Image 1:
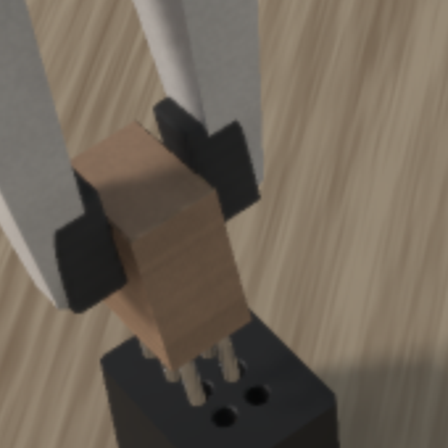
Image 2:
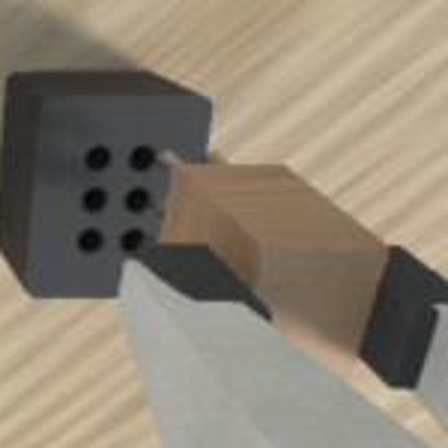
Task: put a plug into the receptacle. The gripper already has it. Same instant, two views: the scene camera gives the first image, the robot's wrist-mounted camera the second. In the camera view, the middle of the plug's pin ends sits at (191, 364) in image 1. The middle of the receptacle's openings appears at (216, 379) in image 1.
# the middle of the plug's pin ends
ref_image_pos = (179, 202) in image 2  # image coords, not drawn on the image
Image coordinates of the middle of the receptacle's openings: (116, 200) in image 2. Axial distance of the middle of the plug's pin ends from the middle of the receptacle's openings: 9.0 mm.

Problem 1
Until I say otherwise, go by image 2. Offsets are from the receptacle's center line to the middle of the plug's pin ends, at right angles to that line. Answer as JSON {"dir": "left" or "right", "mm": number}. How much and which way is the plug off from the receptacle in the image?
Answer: {"dir": "right", "mm": 4}
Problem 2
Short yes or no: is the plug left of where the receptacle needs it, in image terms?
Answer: No
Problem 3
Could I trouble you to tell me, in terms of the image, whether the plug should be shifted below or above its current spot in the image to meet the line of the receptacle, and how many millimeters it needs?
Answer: Below, 2 mm
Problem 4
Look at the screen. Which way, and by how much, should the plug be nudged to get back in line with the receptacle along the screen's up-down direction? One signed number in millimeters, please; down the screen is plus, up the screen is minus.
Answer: +2 mm
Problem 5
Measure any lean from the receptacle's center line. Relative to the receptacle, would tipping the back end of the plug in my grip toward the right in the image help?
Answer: No
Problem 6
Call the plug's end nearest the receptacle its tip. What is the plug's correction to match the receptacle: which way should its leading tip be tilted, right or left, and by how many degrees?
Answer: Right, 3 degrees
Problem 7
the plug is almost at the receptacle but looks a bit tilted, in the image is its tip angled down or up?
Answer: its tip is angled up.
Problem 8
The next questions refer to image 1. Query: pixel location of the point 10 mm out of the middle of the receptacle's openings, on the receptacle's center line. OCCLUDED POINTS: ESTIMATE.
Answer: (210, 330)
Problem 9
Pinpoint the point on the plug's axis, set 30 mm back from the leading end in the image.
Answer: (135, 186)
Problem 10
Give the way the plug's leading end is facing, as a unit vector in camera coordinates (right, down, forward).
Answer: [0.18, 0.73, 0.66]
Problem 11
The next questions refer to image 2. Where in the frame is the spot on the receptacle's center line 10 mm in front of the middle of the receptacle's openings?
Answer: (140, 221)
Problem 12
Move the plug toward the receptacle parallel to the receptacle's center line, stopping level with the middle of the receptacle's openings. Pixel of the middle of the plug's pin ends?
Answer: (154, 184)
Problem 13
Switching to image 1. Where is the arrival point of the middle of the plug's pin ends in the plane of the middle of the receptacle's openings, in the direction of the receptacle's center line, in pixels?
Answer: (198, 407)
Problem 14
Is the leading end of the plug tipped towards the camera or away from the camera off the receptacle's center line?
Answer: towards
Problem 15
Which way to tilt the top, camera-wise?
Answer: Toward the camera.
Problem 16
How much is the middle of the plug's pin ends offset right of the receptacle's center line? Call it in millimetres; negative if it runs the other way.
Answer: -3
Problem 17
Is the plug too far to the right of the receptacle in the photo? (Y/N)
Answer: N
